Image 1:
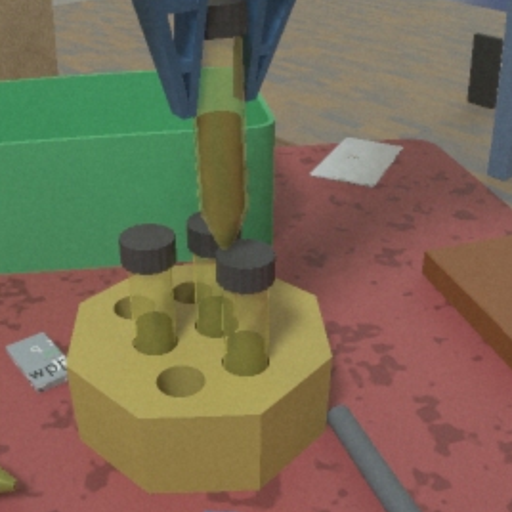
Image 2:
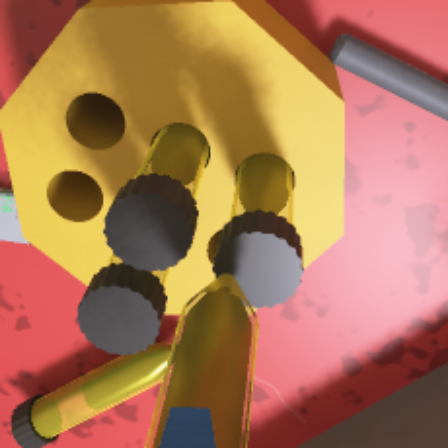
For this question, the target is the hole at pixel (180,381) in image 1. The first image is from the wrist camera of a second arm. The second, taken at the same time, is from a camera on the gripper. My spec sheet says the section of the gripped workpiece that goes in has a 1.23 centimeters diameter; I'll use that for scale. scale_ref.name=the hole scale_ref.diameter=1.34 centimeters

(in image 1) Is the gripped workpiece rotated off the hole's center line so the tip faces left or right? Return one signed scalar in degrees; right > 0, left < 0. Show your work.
Tip at [225, 247]
50 mm back along its center line: [215, 55]
If it were straight, that would be at [223, 55]
The difference has a component of 7.5 px left
At about 4.39 px/mm, that's 7.5 / 4.39 = 1.7 mm
Its rear end leans asin(1.7 / 50) = 2° that way, so its tip points right
So: 2

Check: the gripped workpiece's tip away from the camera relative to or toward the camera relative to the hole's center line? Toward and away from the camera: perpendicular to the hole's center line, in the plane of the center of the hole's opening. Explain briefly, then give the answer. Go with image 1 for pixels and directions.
Image 1: tip at [225, 247], hole at [180, 381]
Image 2: tip at [226, 280], hole at [235, 251]
Let g be the gap along the axis, d the offset away from image 1's camera, and s the offset to the right in image 1
s ≈ 13.4 mm
In image 1 it looks 33.2 mm out along the axis: 0.76 g + 0.65 d - 0.03 s = 33.2
In image 2 it looks 5.0 mm out along the axis: 0.54 g - 0.47 d - 0.7 s = 5.0
Solving: g = 35.5 mm, d = 10.2 mm
So: Away
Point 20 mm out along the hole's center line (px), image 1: [176, 321]
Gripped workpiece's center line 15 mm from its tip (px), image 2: [215, 341]
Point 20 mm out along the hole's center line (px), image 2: [228, 305]
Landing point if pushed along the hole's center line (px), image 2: [241, 187]
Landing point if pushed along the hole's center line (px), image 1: [227, 356]
